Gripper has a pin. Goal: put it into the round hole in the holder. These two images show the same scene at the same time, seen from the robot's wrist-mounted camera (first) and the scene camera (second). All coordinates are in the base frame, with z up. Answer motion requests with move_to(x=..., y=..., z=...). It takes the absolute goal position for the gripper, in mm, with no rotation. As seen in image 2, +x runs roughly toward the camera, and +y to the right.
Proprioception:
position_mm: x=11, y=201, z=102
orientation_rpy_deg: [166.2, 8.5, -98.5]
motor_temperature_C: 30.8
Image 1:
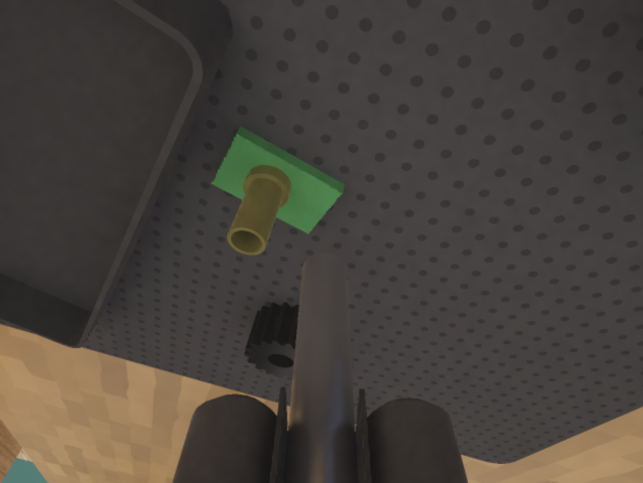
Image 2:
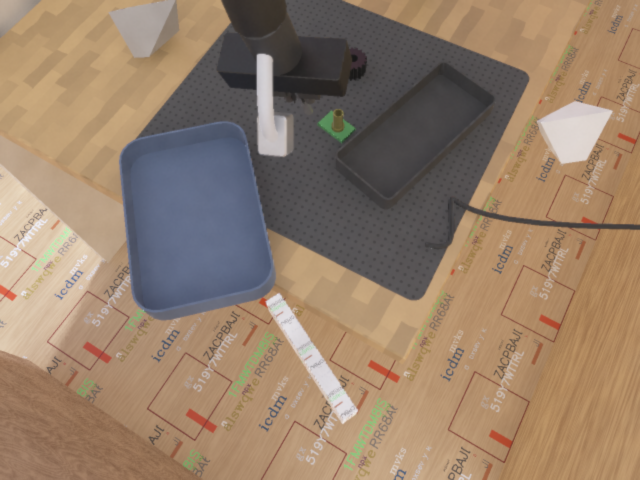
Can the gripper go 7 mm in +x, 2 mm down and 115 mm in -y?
move_to(x=18, y=86, z=100)
